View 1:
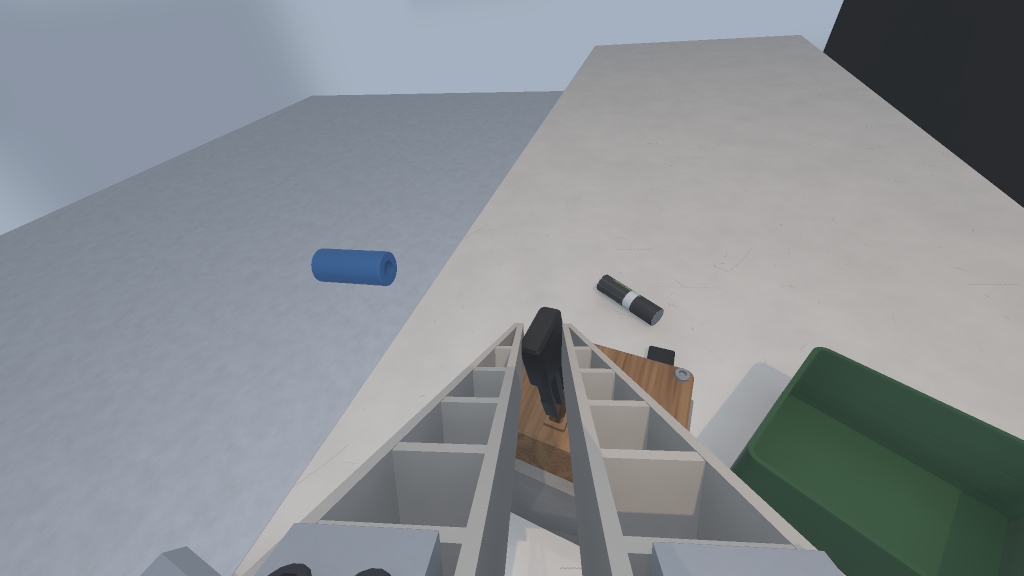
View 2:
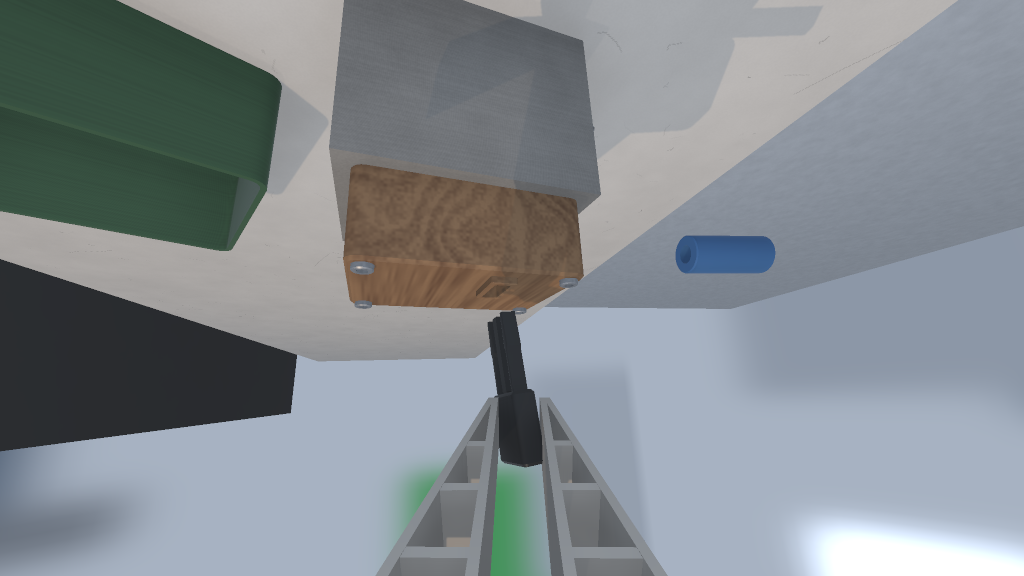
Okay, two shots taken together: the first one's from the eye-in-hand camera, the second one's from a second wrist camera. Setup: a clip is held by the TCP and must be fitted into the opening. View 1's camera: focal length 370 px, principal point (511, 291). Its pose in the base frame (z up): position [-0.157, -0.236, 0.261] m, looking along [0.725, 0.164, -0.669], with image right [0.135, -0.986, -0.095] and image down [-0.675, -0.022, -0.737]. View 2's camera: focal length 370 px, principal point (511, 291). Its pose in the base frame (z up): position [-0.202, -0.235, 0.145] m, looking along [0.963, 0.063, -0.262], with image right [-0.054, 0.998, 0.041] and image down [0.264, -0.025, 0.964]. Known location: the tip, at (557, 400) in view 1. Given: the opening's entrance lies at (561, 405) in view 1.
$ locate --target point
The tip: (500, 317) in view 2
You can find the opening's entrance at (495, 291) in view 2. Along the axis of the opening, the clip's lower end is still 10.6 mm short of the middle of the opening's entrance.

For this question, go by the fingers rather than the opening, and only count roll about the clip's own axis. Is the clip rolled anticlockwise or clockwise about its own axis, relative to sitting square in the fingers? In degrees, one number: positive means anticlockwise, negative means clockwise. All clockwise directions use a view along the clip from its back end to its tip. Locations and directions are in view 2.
-24

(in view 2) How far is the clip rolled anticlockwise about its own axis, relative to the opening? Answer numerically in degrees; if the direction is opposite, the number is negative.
-2

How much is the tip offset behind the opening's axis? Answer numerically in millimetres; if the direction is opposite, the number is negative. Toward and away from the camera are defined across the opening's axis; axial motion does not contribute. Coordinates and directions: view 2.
-4

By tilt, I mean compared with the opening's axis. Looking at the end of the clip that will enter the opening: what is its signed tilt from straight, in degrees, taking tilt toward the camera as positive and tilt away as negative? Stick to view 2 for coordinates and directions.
-2°

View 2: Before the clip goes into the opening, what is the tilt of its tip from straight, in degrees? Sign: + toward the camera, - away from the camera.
-2°
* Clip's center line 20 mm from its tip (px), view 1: (551, 374)
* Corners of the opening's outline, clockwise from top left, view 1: (561, 387), (573, 392), (561, 424), (548, 419)
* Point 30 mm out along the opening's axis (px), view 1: (561, 365)
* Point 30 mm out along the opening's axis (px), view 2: (498, 373)
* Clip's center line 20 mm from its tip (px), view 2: (509, 373)
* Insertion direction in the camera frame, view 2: [-0.04, -0.96, 0.26]
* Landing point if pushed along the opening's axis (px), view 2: (499, 288)
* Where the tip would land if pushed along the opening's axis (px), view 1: (558, 413)

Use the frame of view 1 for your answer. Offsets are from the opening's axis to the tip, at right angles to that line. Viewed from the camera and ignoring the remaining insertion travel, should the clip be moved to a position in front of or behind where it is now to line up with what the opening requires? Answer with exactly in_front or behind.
behind

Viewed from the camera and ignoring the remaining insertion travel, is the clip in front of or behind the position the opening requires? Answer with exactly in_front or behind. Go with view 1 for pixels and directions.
in_front

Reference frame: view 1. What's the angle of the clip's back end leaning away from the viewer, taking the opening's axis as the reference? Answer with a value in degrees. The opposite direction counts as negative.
-2

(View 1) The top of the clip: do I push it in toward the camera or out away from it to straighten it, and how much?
Out away from the camera, 2 degrees
